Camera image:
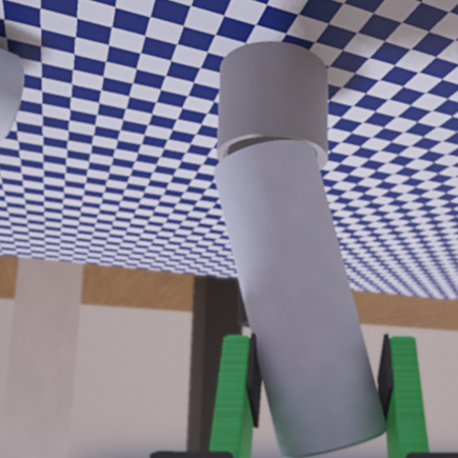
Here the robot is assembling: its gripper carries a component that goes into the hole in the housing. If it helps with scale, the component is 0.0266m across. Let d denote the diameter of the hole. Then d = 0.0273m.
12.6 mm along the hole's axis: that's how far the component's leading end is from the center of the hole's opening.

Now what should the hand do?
Swing the component's rear end 15° to the left, pivoting on its leading end. Shift the component 2.1 mm to the right and 24.6 mm away from the viewer. Then push it straight in.
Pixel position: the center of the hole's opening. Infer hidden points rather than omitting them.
(272, 159)
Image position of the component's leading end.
(264, 164)
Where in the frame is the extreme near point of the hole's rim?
(273, 138)
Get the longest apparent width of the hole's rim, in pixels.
90 px
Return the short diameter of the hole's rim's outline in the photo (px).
38 px
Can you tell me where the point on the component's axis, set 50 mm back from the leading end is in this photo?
(311, 353)
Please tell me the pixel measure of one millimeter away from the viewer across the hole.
1.4
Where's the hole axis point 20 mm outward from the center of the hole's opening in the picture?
(271, 222)
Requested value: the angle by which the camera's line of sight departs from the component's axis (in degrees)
68°
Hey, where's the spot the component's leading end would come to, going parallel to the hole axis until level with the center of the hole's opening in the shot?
(265, 119)
